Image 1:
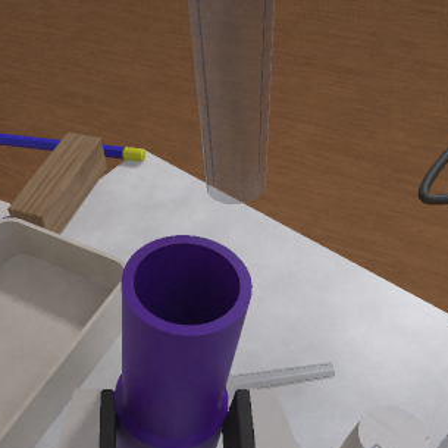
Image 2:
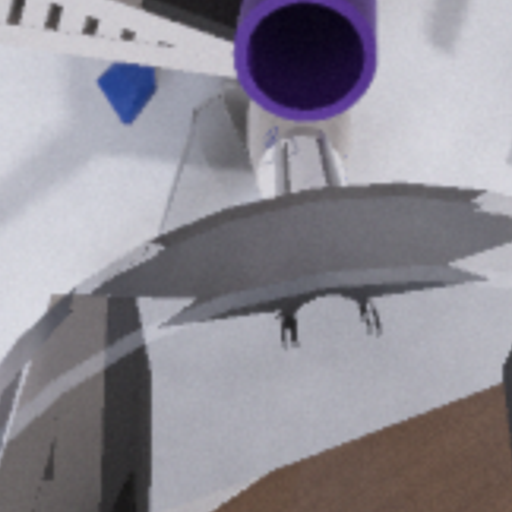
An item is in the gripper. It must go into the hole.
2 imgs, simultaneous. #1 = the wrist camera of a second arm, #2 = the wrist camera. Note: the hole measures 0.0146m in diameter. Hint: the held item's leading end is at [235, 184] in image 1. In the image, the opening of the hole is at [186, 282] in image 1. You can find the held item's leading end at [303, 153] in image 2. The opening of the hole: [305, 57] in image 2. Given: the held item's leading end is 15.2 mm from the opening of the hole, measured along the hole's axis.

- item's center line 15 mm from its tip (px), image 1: [232, 59]
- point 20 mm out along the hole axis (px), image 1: [202, 161]
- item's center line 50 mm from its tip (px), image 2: [338, 379]
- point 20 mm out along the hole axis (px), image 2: [297, 136]
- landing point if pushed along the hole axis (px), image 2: [308, 93]
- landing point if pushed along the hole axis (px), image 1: [218, 271]

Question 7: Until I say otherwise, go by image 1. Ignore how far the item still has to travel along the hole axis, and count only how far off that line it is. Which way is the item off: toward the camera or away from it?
Away from the camera, 2.8 mm.

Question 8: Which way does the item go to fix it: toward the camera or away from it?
Toward the camera, 2.8 mm.

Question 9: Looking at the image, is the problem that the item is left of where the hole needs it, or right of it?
It's right of it.

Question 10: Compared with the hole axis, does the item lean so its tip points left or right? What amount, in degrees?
right, 10 deg

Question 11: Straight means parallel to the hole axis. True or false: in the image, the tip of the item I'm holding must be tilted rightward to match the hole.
False

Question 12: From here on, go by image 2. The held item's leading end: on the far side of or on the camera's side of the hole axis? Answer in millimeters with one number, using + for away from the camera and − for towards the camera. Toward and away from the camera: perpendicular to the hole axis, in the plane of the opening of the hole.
4.9

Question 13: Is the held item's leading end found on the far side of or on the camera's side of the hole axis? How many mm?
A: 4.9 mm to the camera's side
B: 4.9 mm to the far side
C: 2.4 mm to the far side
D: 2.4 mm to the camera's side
B

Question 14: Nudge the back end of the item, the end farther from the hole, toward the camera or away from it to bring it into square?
Away from it
